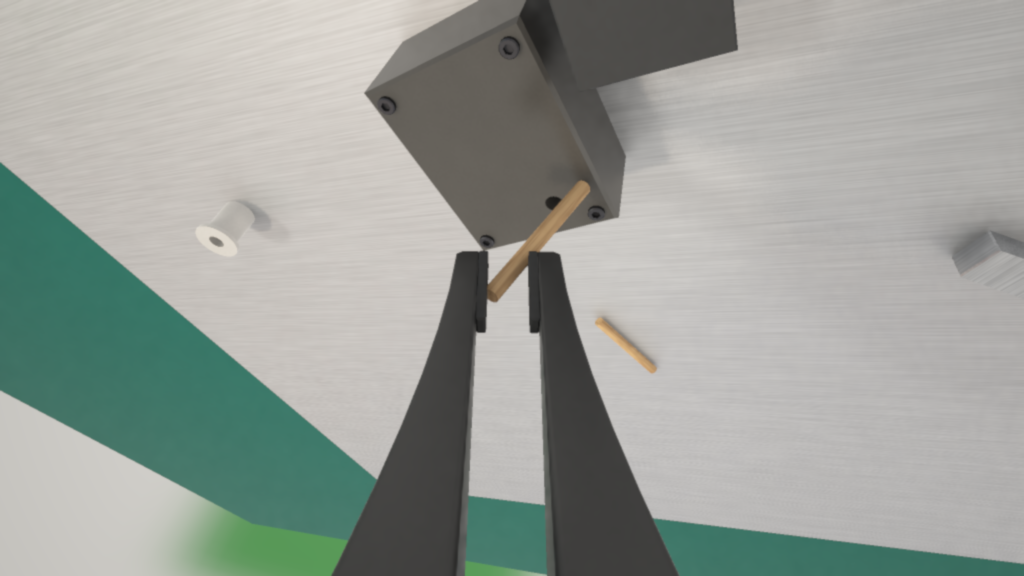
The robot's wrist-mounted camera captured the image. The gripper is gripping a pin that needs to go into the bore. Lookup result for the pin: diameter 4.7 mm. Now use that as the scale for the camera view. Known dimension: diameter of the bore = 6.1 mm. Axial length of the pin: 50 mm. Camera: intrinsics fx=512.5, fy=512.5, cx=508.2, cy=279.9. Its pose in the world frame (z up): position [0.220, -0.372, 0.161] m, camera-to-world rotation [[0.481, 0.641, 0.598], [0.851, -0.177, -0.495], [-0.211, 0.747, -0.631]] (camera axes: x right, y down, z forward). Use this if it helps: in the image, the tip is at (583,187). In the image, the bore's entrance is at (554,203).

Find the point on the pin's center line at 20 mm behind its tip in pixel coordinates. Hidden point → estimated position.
(550,226)
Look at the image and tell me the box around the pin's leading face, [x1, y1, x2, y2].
[576, 180, 590, 193]
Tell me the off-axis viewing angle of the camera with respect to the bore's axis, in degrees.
41 degrees
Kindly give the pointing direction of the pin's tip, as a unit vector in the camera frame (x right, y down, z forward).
[0.55, -0.65, 0.53]
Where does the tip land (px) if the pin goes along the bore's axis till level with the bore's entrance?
(584,182)
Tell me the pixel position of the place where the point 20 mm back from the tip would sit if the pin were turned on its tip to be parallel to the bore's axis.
(574,232)
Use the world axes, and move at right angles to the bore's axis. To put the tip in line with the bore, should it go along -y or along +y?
-y
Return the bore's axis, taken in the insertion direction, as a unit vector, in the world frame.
[0.00, 0.00, -1.00]
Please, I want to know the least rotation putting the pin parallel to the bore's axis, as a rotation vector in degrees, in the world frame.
[-19, 10, 0]
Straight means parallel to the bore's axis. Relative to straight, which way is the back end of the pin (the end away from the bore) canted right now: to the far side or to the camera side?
Far side
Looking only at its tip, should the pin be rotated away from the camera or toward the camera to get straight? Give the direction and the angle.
Away from the camera, 2°
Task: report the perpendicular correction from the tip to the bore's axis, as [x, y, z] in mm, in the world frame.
[4.5, -12.3, 0.0]
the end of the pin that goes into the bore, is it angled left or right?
right
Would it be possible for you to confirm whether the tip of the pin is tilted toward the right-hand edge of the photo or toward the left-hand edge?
It is tilted toward the right-hand edge.
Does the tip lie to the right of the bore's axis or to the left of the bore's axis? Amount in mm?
Right, 7.8 mm
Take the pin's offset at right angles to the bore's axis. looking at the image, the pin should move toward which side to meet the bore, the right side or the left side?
the left side
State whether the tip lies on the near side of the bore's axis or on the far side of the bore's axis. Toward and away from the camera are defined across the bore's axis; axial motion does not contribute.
Near side
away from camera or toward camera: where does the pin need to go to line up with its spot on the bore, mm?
away from camera, 10.6 mm
